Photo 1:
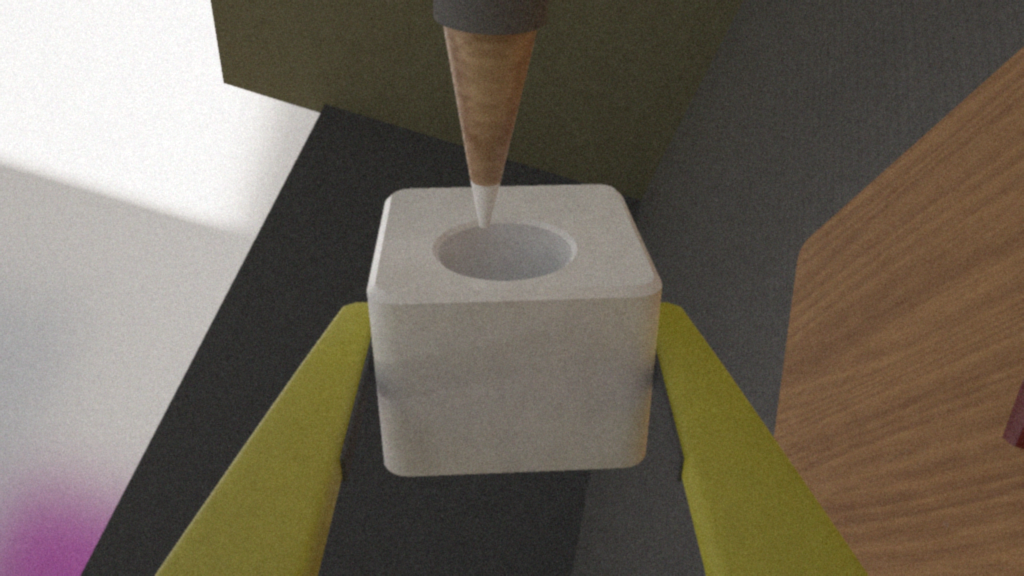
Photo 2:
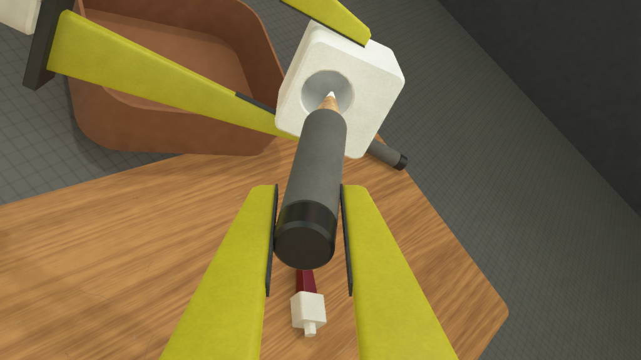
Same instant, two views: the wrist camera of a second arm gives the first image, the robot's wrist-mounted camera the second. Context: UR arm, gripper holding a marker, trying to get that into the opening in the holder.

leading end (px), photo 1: (484, 225)
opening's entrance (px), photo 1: (504, 246)
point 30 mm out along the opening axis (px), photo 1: (503, 54)
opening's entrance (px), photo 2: (326, 96)
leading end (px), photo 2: (331, 93)
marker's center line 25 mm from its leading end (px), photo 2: (326, 119)
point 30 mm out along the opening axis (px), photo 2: (329, 128)
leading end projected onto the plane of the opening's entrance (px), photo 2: (331, 89)
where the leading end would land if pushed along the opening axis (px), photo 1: (484, 245)
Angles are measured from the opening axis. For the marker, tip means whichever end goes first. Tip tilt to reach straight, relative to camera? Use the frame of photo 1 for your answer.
6° toward the camera.
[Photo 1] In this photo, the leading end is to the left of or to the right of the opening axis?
left
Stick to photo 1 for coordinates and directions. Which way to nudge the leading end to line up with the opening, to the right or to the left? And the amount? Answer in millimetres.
3.2 mm right
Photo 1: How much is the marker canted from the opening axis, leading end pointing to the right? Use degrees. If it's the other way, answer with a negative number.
-3
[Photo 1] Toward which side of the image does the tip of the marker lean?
Left
